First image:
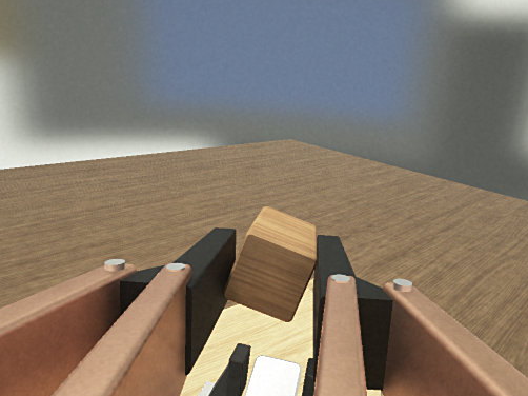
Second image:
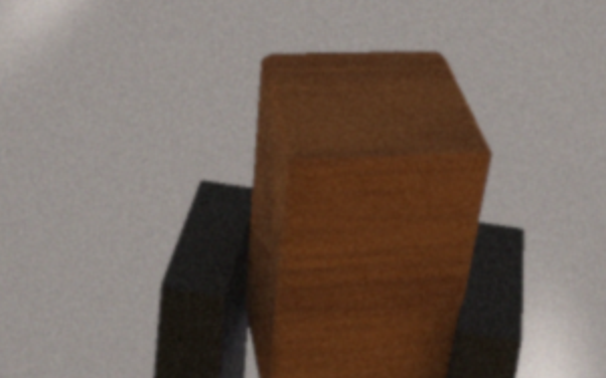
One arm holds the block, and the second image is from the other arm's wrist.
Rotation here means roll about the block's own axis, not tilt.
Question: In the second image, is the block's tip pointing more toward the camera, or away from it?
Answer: toward

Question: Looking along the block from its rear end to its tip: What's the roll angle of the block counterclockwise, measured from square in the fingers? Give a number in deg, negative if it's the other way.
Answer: -18

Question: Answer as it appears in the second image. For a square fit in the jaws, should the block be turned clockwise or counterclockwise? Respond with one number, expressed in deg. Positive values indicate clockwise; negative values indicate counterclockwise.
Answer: 18

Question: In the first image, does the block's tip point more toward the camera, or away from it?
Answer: away
